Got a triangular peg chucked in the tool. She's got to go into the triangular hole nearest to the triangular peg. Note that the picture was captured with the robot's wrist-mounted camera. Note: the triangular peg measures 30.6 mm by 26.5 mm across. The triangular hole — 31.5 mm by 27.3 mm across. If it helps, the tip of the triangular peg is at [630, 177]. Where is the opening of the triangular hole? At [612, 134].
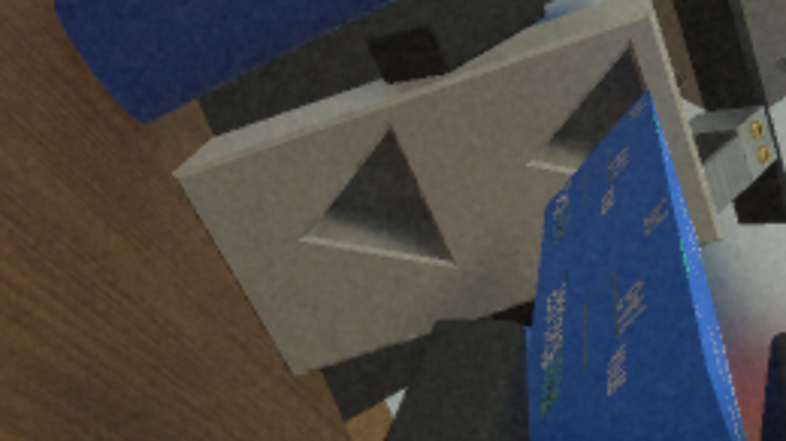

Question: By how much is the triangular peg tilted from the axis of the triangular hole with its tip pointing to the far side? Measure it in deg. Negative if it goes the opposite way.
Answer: 0
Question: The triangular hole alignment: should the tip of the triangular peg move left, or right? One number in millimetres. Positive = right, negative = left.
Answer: -3
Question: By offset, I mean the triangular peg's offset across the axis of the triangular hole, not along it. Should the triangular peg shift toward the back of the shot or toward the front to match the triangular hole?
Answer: Toward the front
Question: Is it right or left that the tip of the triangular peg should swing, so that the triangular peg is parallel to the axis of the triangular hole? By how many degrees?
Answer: 0°
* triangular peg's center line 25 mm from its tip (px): [635, 223]
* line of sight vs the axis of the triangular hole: 16°
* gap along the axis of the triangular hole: 22 mm
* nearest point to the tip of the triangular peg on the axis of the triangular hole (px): [614, 167]
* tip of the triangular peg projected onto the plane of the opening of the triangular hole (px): [627, 144]
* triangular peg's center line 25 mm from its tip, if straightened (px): [634, 223]
